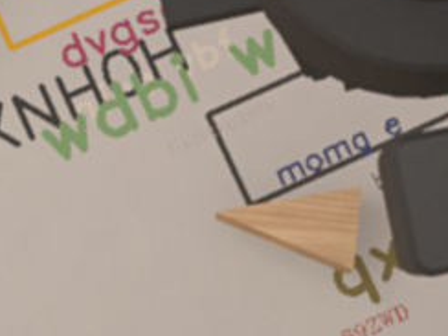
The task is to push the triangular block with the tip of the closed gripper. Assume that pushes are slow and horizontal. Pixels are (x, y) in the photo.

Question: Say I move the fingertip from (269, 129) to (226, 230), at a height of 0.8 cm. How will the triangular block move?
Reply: It slides, and turns counterclockwise by about 30° (seen from above).
